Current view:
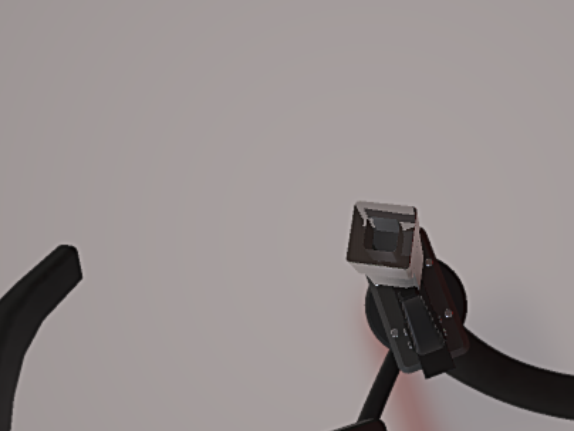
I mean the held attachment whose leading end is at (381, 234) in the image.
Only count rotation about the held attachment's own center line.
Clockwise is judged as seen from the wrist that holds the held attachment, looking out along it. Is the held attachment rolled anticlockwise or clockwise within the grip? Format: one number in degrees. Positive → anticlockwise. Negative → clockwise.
28
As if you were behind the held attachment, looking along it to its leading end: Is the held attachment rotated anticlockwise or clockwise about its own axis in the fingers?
Anticlockwise
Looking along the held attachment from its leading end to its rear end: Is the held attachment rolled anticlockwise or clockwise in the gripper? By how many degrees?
28° clockwise
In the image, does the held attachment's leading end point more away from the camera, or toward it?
Toward
